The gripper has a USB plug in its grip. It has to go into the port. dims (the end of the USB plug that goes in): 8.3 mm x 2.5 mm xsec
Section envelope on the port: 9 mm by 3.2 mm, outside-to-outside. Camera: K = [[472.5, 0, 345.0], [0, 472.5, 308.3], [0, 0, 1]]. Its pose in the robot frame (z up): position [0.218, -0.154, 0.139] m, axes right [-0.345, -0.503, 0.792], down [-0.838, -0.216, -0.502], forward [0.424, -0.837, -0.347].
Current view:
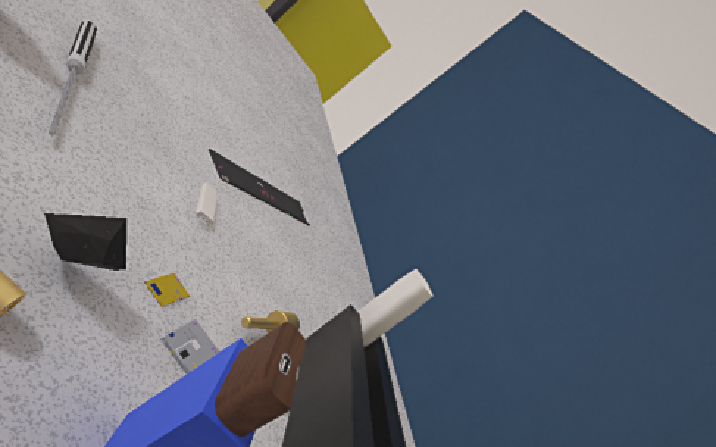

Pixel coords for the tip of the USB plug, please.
(298, 375)
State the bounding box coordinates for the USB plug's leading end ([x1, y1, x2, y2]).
[295, 367, 301, 384]
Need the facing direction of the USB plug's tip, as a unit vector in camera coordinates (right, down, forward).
[-0.76, 0.59, 0.27]
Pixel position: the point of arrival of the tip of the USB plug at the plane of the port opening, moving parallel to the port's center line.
(282, 385)
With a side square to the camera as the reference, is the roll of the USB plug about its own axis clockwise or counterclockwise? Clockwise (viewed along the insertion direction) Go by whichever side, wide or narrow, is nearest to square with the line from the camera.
Counterclockwise
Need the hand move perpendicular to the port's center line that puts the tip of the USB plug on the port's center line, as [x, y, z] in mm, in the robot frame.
[8.4, -5.4, 0.0]
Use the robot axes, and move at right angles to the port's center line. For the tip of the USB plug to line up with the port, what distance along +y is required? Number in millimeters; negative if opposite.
-5
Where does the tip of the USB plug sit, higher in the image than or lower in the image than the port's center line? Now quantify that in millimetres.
6 mm lower
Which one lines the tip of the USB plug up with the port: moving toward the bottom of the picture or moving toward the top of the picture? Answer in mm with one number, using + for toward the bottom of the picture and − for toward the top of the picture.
-6
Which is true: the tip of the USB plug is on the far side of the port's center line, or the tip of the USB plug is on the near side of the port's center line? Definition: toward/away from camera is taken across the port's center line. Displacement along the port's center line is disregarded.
Near side
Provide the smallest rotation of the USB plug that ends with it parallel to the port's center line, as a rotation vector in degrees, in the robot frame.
[-2, -7, 0]
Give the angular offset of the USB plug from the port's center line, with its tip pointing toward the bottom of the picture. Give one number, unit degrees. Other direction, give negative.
5
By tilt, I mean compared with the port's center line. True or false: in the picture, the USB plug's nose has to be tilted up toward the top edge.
True
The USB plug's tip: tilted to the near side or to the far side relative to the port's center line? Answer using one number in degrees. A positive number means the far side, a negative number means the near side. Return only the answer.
-5
